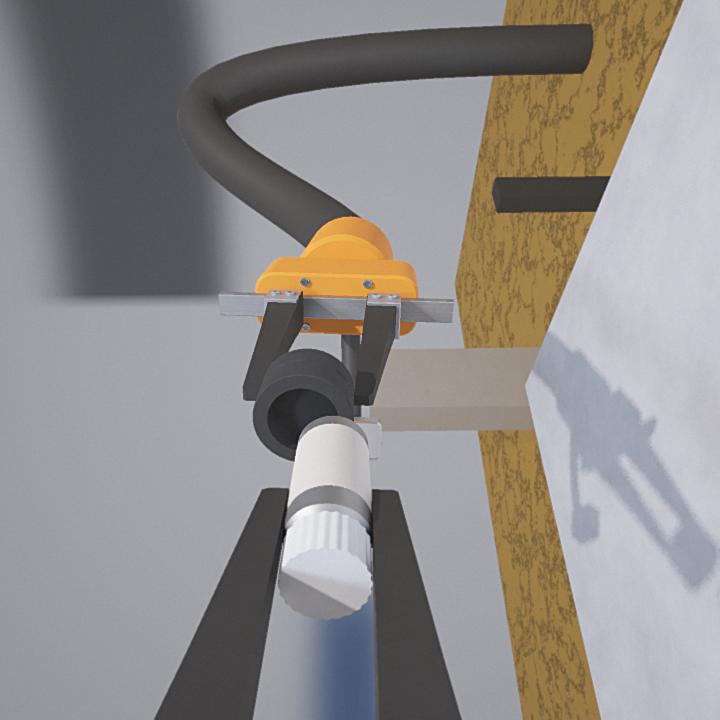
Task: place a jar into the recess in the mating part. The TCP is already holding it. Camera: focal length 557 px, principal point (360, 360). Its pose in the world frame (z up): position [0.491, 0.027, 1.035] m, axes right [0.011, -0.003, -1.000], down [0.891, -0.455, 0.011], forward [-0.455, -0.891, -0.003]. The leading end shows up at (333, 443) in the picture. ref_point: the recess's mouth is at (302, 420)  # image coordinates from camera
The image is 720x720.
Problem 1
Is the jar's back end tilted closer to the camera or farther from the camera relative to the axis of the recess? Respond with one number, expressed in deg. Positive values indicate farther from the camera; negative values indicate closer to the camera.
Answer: -1

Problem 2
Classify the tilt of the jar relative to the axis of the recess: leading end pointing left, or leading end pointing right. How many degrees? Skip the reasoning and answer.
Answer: Left, 1°

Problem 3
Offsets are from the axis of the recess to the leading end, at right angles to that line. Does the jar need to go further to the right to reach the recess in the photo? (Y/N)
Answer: N

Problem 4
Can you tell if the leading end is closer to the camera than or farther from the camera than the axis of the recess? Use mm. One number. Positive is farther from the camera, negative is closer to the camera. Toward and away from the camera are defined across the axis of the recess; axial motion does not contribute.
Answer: -1.8

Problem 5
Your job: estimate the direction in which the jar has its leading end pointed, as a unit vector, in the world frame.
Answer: [-0.77, -0.64, 0.01]

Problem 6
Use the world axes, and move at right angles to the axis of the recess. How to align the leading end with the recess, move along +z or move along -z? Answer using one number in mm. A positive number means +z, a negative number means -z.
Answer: 11.0

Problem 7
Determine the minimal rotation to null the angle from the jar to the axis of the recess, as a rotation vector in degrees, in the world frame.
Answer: [0, -1, 0]

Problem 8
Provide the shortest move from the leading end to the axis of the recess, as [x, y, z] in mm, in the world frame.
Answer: [0.0, -0.1, 11.0]
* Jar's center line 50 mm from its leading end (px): (326, 557)
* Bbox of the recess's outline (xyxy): [267, 388, 338, 450]
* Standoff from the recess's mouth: 14.7 mm
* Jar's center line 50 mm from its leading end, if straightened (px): (324, 558)
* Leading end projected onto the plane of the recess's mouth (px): (335, 420)
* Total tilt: 1°
